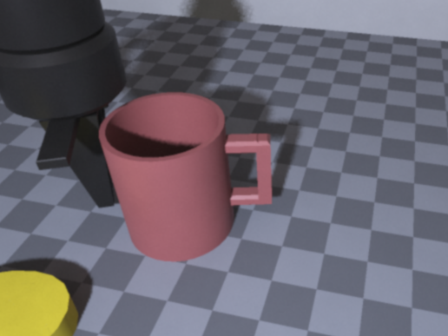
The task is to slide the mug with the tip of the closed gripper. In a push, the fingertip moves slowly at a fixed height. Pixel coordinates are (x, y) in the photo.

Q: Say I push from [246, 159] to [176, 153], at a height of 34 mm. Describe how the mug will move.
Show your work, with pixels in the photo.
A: In the photo, it goes mostly left.
The center of mass is at [184, 182].
The push's line passes above the center of mass.
Pushing left, above the center of mass, turns it counterclockwise.
Answer: It slides, and turns counterclockwise by about 40° (seen from above).
